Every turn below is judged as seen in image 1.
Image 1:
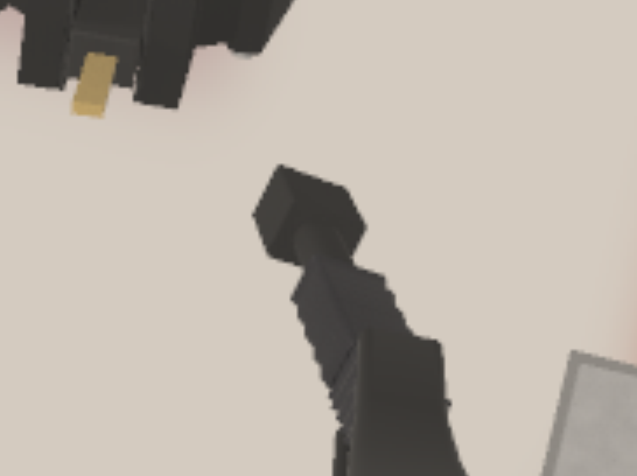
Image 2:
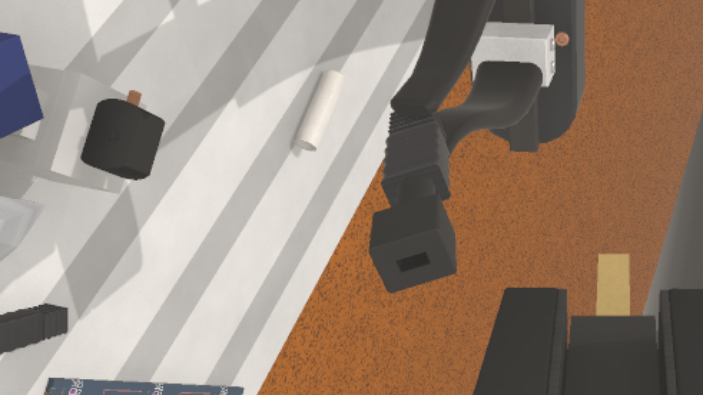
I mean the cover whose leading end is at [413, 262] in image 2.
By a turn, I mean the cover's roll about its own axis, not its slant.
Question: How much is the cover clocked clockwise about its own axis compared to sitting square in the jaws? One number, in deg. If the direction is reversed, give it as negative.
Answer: 15
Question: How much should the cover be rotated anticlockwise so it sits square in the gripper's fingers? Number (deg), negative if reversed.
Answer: 15
